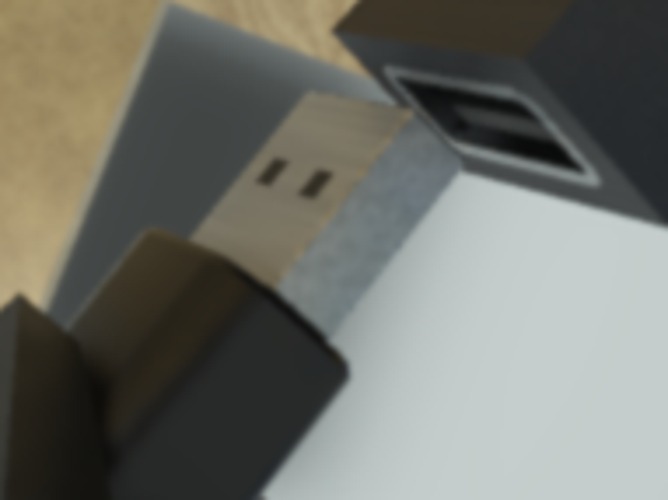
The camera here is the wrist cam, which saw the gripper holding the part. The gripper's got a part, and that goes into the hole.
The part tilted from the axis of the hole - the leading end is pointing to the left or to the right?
left
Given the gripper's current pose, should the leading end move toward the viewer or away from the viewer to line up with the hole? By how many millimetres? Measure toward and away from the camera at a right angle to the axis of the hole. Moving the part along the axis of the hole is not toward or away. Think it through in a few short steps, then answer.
Leading end at (385, 123), hole at (486, 122)
Gap along the axis ≈ 1.4 mm
Pushed straight in, it lands at (401, 104)
Its miss has a component of 40.6 px away from the viewer
Scale that way ≈ 5.18 px/mm
Offset = 40.6 / 5.18 = 7.8 mm
Answer: 7.8 mm toward
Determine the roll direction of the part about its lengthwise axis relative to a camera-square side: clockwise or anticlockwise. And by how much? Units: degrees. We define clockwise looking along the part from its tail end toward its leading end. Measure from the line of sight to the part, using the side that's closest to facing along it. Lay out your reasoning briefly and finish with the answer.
Across its leading end, its midline runs from (358, 96) to (411, 149)
Square to the camera, that would run from (352, 97) to (418, 148)
So it's rolled about 26° clockwise
Answer: 26° clockwise
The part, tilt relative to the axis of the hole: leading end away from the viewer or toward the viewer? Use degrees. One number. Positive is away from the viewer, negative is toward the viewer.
1
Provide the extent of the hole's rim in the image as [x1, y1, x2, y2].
[391, 74, 592, 176]
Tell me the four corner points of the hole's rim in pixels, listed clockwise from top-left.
(391, 74), (525, 99), (592, 176), (452, 141)
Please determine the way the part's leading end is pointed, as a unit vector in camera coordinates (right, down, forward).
[0.63, -0.77, 0.14]
